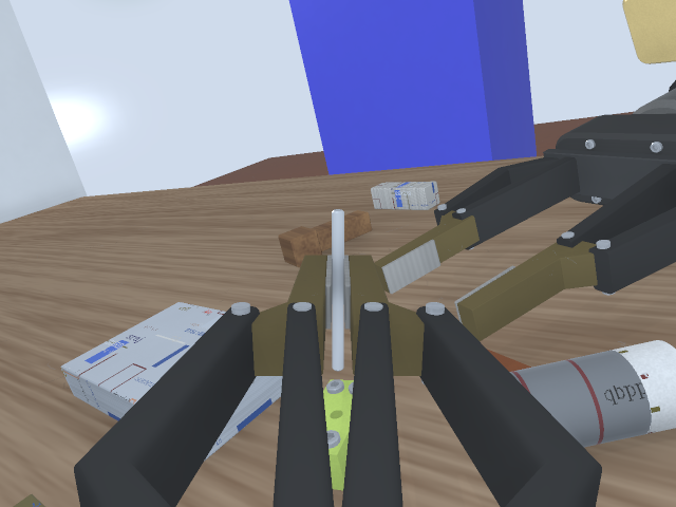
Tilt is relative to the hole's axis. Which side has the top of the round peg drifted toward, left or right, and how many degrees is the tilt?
Right, 13°
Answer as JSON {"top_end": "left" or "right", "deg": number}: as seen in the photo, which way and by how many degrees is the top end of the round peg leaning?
{"top_end": "right", "deg": 13}
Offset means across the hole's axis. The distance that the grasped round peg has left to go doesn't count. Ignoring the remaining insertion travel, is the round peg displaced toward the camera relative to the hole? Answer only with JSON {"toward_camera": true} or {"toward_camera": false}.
{"toward_camera": false}
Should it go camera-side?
Yes.
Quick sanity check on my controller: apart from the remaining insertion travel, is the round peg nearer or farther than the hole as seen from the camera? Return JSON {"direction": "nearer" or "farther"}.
{"direction": "farther"}
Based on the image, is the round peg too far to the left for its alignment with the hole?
No
